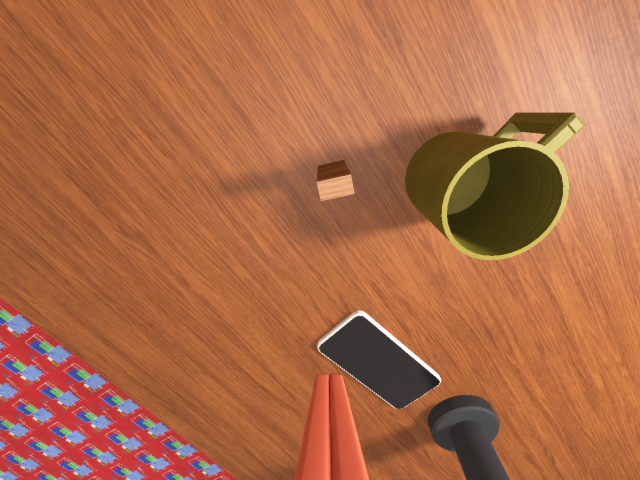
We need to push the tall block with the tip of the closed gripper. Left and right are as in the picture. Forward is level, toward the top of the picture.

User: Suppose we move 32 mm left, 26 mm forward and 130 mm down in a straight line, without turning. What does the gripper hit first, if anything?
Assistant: Nothing
